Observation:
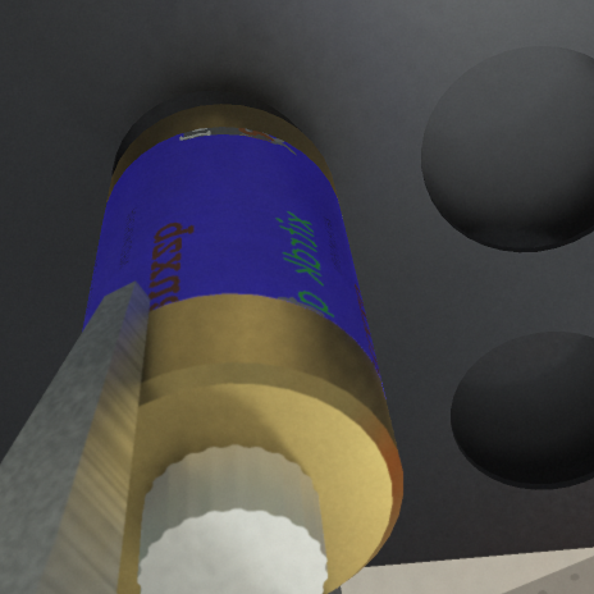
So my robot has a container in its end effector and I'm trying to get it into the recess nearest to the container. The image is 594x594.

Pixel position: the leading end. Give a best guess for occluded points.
(223, 206)
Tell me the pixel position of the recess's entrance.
(218, 193)
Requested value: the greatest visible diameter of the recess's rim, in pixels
215
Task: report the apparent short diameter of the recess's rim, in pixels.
193
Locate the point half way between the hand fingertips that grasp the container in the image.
(226, 412)
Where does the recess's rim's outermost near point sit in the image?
(247, 96)
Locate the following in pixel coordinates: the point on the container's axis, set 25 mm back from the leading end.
(225, 264)
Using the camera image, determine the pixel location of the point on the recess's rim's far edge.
(191, 282)
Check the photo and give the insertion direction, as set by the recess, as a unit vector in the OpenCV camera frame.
[0.04, -0.45, 0.89]
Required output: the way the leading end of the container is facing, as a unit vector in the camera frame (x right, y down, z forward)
[-0.10, -0.50, 0.86]
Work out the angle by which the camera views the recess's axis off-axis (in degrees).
25
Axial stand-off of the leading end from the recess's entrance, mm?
20.7 mm
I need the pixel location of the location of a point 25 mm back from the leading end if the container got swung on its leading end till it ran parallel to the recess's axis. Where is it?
(208, 257)
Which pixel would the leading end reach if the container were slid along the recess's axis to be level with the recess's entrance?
(233, 170)
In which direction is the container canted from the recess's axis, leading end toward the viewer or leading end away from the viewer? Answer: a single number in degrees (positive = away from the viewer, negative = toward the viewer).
-1
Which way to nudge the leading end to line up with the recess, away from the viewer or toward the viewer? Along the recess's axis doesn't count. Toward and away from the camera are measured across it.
Away
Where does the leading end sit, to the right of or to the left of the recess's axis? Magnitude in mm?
2.0 mm right
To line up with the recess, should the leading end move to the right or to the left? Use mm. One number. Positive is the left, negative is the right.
2.0
